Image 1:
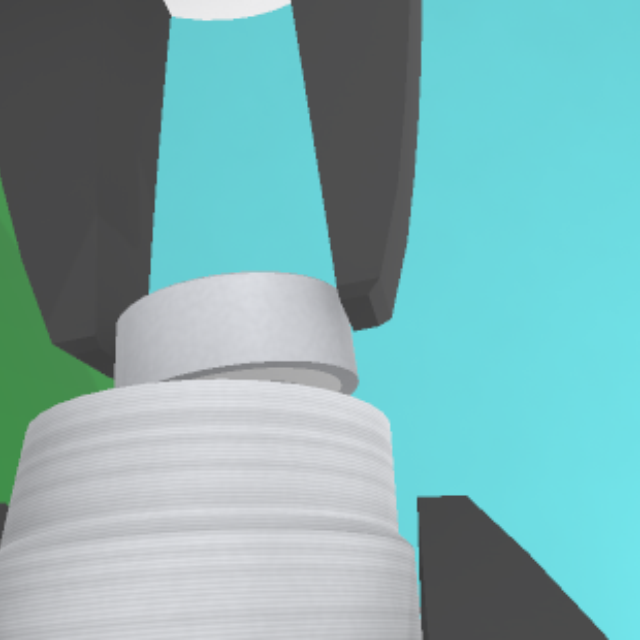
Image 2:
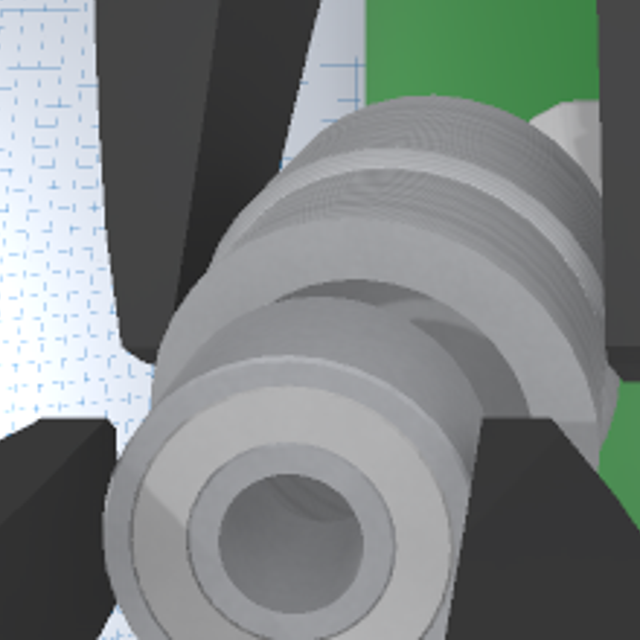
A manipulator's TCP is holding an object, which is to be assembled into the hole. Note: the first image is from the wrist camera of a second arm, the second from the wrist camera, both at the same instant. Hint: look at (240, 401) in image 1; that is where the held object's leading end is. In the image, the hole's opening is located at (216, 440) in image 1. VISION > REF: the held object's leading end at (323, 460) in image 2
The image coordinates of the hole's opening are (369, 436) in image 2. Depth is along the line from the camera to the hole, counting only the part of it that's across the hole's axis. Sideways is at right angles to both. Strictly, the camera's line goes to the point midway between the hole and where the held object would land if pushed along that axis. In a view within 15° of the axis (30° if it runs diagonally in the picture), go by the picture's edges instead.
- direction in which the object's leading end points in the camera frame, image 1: [0.16, 0.82, -0.55]

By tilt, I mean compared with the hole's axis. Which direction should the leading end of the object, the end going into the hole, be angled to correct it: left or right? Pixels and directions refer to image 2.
right

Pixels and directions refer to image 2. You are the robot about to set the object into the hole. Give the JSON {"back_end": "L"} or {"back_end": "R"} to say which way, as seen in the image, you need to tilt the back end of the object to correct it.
{"back_end": "L"}
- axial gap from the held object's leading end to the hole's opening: 4.0 mm
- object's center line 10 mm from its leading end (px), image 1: (235, 319)
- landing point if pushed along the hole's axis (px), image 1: (238, 436)

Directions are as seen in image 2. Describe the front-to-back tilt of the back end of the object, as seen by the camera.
Leaning toward the camera
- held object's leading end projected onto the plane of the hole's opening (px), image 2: (338, 430)
